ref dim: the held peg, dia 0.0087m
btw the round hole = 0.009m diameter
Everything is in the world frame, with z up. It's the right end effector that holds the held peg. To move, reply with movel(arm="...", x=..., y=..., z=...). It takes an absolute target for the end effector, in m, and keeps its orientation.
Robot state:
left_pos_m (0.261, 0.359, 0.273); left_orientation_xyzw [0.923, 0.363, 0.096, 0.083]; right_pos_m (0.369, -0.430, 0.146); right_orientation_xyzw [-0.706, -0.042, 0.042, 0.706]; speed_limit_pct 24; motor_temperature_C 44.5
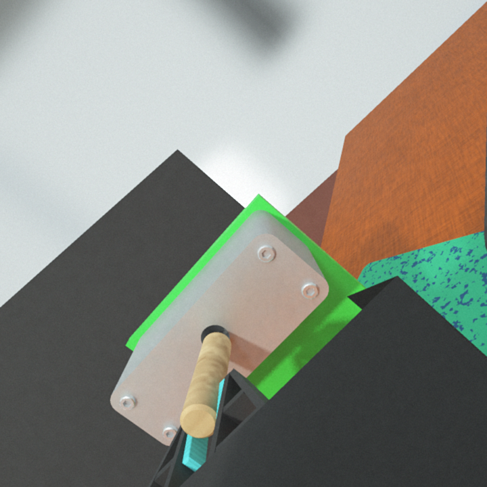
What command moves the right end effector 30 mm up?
movel(arm="right", x=0.369, y=-0.430, z=0.176)
